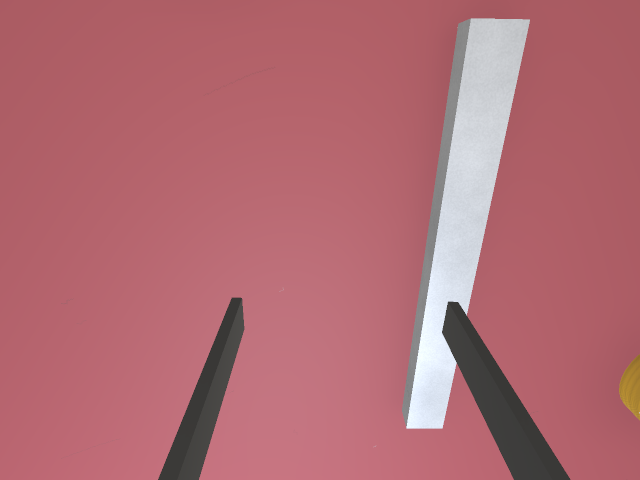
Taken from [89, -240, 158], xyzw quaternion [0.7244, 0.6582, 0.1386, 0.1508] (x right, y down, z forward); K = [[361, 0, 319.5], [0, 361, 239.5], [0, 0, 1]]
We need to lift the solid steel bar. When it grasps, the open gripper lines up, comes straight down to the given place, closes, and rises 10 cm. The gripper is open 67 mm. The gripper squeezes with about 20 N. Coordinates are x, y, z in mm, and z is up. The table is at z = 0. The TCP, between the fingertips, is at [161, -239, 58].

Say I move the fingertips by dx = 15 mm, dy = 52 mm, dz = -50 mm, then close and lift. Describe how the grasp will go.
It's held firmly, and lifts cleanly.

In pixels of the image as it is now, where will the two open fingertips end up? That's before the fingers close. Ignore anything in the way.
[379, 268] and [520, 271]

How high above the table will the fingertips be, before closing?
8 mm
